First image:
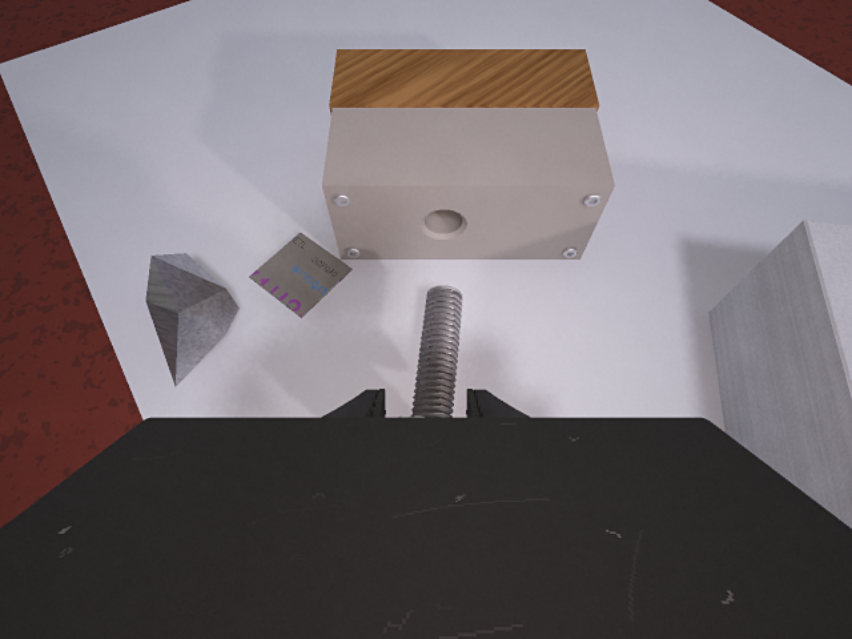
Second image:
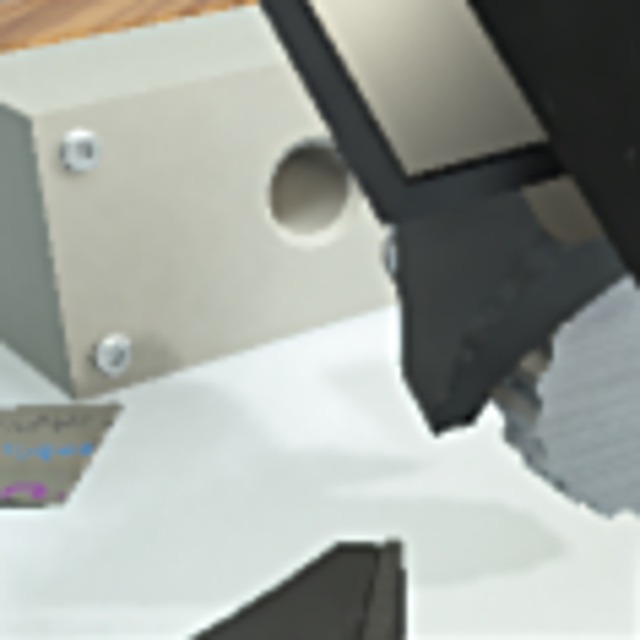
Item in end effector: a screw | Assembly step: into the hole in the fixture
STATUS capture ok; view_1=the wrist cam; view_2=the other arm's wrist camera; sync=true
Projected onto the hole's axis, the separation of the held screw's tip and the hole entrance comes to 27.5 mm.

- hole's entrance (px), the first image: (443, 225)
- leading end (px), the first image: (445, 294)
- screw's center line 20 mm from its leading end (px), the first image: (438, 350)
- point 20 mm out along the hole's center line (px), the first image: (444, 273)
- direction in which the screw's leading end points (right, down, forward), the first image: [0.11, -0.87, 0.48]
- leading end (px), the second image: (421, 247)
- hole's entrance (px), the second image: (315, 192)
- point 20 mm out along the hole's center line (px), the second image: (390, 226)
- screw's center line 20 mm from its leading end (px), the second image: (496, 293)
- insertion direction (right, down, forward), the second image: [-0.58, -0.26, 0.77]
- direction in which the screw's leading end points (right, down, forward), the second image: [-0.49, -0.28, 0.82]
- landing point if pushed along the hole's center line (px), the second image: (315, 198)
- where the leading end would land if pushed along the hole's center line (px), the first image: (443, 227)
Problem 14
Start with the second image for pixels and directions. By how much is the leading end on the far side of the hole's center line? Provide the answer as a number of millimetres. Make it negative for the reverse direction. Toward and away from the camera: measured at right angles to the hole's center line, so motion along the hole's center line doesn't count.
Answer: 0.6
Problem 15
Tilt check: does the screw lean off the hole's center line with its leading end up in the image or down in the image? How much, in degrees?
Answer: 3° up
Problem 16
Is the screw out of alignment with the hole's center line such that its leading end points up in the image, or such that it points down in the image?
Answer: up
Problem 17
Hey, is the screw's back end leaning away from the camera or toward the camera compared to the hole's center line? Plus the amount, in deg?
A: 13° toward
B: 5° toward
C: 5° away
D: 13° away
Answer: B
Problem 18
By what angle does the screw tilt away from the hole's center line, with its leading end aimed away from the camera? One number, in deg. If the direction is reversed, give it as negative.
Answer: 5
